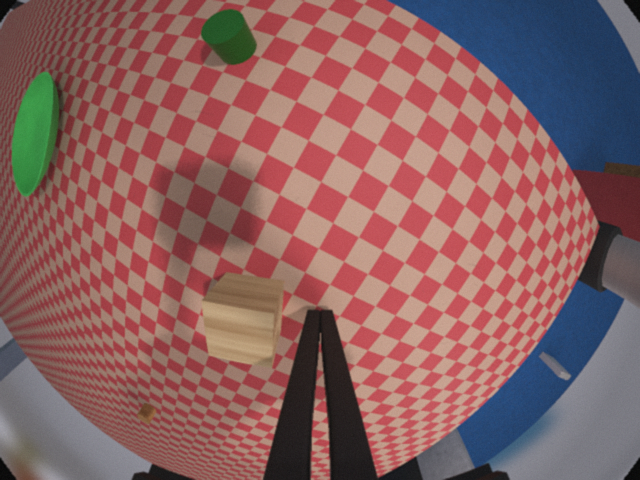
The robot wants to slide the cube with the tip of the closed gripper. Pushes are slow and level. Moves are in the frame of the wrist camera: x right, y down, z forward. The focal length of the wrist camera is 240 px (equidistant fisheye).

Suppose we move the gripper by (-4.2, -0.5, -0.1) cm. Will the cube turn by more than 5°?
No.

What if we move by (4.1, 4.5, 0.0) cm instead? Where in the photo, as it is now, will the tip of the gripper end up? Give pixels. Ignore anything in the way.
(375, 371)

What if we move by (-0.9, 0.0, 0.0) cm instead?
(307, 317)

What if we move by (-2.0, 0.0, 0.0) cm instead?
(290, 316)

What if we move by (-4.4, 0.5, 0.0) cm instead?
(256, 322)

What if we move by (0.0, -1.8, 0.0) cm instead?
(320, 291)
